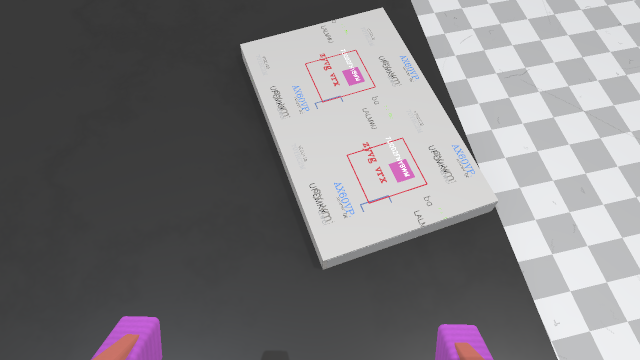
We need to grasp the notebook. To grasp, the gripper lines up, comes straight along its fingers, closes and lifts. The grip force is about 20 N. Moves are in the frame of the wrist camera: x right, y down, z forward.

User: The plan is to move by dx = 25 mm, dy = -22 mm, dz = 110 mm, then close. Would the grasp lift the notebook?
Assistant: No
